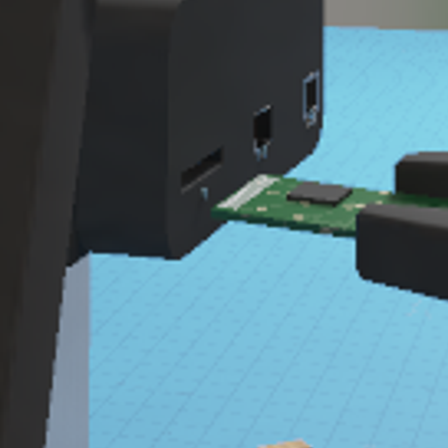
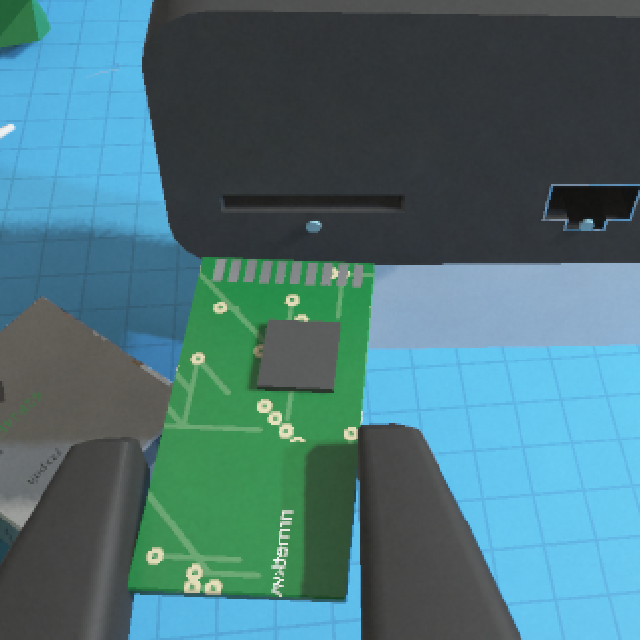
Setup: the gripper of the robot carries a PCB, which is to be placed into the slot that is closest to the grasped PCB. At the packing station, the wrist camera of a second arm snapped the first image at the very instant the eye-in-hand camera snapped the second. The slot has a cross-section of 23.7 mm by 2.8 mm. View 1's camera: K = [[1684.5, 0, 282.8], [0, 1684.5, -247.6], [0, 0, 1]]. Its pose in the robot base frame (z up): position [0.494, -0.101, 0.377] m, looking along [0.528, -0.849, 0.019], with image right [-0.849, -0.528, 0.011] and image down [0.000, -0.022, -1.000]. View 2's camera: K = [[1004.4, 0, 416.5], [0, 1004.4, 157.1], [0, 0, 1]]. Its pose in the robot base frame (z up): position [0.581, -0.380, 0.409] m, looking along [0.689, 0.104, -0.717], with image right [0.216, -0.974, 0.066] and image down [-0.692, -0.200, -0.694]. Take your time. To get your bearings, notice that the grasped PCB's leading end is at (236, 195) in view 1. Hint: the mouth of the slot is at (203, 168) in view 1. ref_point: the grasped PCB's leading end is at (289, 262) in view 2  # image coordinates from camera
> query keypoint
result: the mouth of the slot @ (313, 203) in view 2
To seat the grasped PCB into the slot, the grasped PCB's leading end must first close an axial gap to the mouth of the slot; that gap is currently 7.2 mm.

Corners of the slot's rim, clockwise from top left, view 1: (181, 175), (223, 147), (223, 162), (181, 191)
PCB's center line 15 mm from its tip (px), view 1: (315, 206)
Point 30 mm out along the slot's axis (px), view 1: (365, 180)
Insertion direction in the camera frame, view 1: [-0.96, -0.01, 0.27]
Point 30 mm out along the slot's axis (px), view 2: (310, 402)
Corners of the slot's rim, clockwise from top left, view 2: (223, 196), (402, 196), (401, 210), (224, 210)
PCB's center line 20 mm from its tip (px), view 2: (267, 399)
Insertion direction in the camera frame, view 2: [-0.06, -0.72, 0.69]
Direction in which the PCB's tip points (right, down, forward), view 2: [0.04, -0.74, 0.67]
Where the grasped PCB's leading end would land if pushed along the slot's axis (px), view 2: (290, 220)
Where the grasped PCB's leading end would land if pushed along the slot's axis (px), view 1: (197, 192)
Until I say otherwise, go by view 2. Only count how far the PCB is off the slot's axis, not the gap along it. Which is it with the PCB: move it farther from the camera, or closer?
Move it closer to the camera, 3.6 mm.
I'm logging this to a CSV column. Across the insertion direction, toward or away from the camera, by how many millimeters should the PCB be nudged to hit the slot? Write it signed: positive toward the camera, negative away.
3.6
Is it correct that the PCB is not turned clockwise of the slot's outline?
Yes
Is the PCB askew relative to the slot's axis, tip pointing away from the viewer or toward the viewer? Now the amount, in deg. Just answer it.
2° toward
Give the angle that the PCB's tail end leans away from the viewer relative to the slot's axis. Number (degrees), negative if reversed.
2
